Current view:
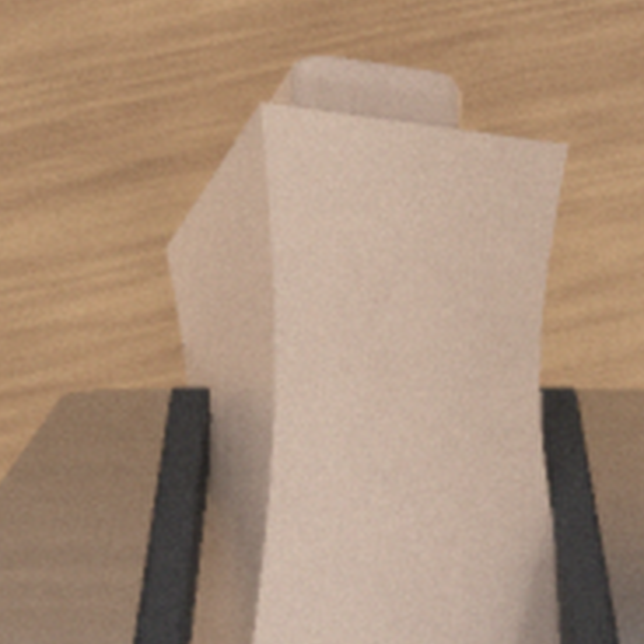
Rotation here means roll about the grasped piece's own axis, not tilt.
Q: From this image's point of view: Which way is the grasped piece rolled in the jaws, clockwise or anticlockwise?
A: clockwise
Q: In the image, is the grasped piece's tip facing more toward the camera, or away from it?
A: away
